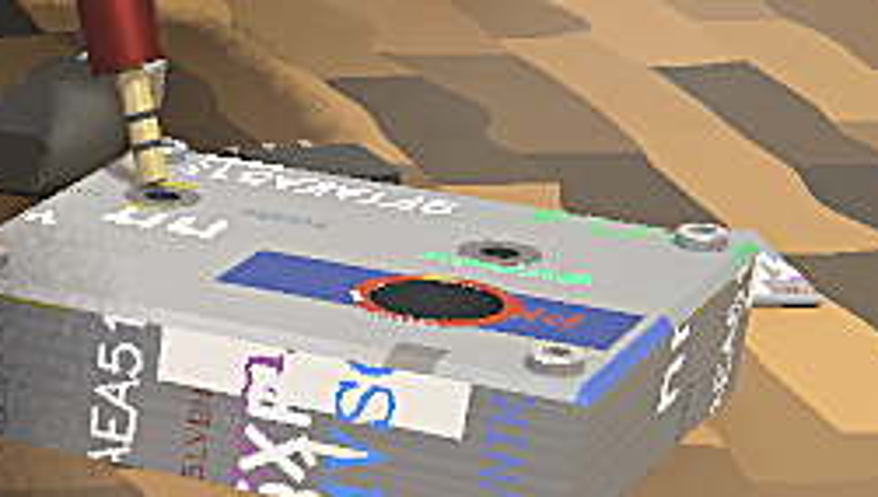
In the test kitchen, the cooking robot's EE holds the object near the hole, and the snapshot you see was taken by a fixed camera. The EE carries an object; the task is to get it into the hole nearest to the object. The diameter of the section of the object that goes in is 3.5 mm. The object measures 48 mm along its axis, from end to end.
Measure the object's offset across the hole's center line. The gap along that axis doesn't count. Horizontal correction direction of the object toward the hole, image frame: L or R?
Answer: R
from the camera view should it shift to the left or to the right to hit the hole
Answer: to the right
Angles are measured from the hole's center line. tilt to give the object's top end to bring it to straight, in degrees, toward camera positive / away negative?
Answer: +16°
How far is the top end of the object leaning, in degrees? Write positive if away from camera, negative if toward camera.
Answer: +16°
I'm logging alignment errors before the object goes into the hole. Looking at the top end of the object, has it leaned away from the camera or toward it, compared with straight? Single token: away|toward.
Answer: away
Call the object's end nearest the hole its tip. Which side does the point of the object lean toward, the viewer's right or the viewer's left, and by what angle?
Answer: The viewer's right, 19°
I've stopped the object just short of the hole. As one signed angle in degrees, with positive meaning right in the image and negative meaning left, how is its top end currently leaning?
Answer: -19°
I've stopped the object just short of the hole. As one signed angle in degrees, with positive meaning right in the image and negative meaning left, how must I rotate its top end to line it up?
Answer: 19°
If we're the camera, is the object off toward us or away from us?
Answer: away from us
